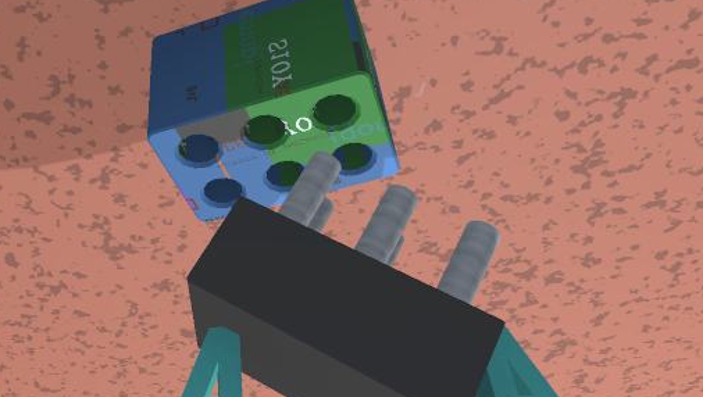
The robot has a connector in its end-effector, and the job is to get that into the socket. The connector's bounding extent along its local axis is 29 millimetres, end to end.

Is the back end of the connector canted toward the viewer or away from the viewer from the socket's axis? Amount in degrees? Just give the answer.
away, 3°

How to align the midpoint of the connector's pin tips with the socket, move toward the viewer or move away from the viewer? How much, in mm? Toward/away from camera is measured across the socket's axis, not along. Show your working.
Leading end at (396, 215), socket at (276, 155)
Gap along the axis ≈ 18.8 mm
Pushed straight in, it lands at (376, 127)
Its miss has a component of 11.6 px toward the viewer
Scale that way ≈ 4.04 px/mm
Offset = 11.6 / 4.04 = 2.9 mm
Answer: away, 2.9 mm

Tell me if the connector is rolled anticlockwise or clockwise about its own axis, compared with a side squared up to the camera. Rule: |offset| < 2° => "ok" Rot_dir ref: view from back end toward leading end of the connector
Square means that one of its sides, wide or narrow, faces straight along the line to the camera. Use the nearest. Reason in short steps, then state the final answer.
Across its leading end, its midline runs from (314, 178) to (484, 255)
Square to the camera, that would run from (315, 174) to (482, 259)
So it's rolled about 5° anticlockwise
Answer: anticlockwise

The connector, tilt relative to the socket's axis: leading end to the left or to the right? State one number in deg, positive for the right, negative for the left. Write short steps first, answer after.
Leading end at (396, 215)
20 mm back along its center line: (338, 325)
If it were straight, that would be at (422, 332)
The difference has a component of 81.2 px to the left
At about 7.47 px/mm, that's 81.2 / 7.47 = 10.9 mm
Its back end leans asin(10.9 / 20) = 33° that way, so its leading end points to the right
Answer: +33

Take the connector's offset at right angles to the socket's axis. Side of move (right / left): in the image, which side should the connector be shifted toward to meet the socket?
Left

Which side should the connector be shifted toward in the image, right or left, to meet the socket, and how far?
Left, 17.3 mm

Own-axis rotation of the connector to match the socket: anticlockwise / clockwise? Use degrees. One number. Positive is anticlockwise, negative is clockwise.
+21
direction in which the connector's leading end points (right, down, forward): [0.52, -0.73, 0.45]
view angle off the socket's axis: 47°
